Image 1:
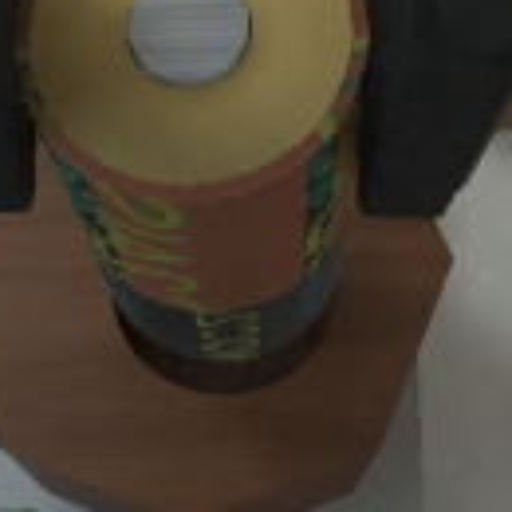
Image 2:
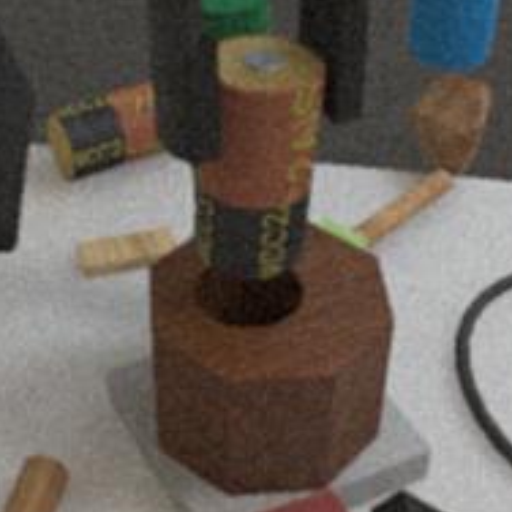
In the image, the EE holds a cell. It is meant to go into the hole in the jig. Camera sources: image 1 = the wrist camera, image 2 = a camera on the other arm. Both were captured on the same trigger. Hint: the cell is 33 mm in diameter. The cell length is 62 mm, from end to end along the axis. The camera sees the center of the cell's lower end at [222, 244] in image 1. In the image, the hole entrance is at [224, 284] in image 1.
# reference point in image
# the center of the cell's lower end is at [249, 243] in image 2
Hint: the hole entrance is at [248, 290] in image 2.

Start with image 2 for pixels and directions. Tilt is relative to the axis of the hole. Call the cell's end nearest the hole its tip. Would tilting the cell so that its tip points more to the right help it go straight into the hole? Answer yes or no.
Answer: yes

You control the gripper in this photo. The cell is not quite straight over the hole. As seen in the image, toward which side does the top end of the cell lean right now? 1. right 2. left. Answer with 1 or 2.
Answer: 1
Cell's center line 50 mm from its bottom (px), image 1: [197, 84]
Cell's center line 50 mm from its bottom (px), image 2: [260, 98]
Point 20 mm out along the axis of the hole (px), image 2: [249, 239]
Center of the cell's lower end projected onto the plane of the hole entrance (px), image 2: [248, 290]
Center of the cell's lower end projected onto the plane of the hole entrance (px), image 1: [224, 284]
